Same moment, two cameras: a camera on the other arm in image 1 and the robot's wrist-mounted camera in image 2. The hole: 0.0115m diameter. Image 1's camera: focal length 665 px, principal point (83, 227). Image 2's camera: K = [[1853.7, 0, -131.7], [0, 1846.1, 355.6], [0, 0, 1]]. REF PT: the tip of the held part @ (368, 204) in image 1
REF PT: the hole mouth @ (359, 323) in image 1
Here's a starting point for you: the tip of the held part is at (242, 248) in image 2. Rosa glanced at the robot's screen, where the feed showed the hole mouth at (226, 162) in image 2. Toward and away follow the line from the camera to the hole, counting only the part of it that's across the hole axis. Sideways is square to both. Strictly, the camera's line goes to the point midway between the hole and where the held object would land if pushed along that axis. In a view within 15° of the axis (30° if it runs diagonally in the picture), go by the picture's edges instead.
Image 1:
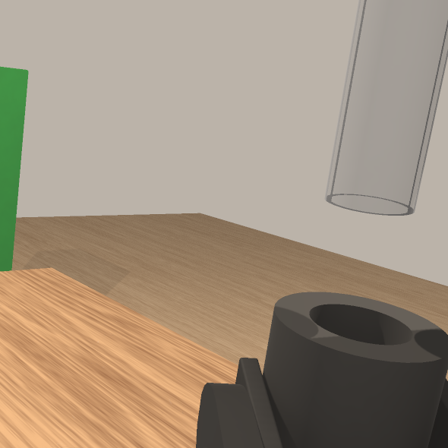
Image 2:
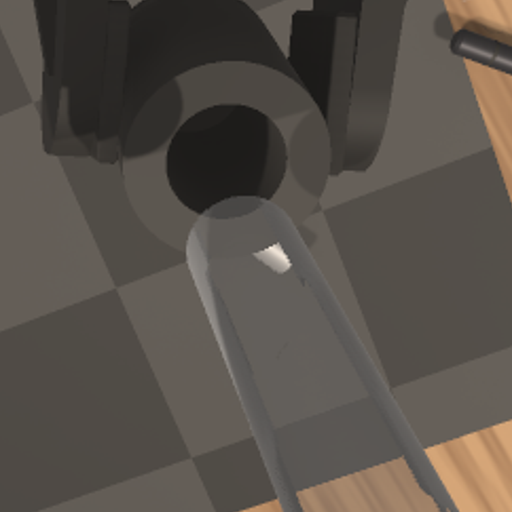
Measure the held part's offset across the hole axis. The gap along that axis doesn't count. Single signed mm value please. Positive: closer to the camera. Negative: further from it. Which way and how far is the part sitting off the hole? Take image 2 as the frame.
-3.6
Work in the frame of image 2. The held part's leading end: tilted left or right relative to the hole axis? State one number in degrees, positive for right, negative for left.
-1
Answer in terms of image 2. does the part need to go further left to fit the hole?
no
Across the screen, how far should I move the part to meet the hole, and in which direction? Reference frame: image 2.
1.7 mm to the right
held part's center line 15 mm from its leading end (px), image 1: (393, 74)
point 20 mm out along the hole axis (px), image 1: (395, 155)
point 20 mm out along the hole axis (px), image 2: (256, 230)
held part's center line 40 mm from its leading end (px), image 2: (331, 435)
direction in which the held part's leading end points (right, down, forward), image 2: [0.03, -0.38, 0.92]
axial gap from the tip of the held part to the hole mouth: 13.5 mm
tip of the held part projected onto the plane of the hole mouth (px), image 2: (223, 201)
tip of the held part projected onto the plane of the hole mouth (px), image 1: (346, 309)
